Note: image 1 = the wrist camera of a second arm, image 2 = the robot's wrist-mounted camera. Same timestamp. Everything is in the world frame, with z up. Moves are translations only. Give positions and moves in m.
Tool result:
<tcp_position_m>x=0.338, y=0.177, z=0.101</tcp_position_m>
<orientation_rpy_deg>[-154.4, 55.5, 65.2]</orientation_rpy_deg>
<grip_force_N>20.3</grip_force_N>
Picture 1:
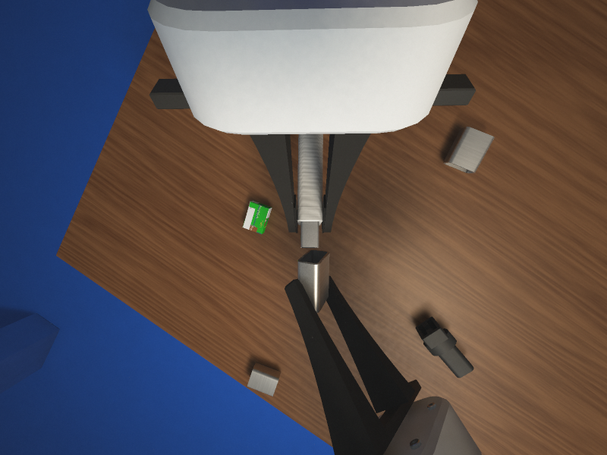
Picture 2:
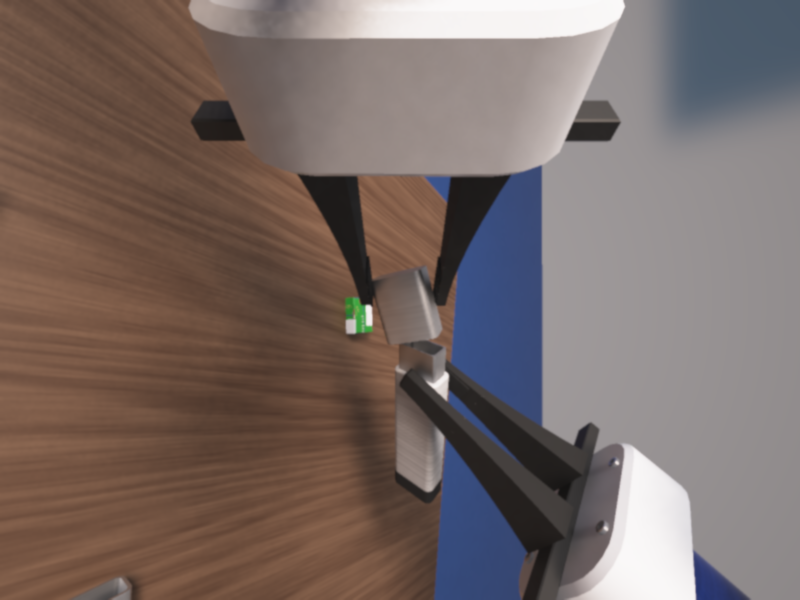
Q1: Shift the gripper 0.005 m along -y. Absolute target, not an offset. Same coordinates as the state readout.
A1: x=0.338, y=0.172, z=0.101
